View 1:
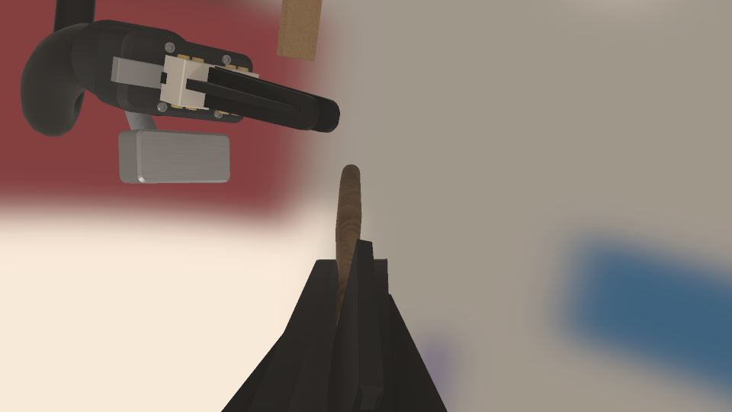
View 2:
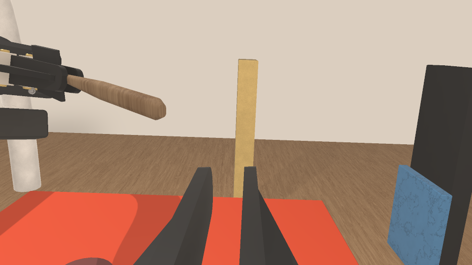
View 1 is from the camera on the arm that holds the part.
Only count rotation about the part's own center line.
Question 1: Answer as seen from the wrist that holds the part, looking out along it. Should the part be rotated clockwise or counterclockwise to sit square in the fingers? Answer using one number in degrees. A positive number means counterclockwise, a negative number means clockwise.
14

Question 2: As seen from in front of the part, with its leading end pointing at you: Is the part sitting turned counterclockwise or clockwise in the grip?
counterclockwise

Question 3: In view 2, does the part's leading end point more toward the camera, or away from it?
toward

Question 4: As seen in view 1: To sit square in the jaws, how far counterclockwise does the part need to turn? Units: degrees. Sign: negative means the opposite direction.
14

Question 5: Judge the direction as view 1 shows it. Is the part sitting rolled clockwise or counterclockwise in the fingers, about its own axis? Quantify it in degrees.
clockwise, 14 degrees
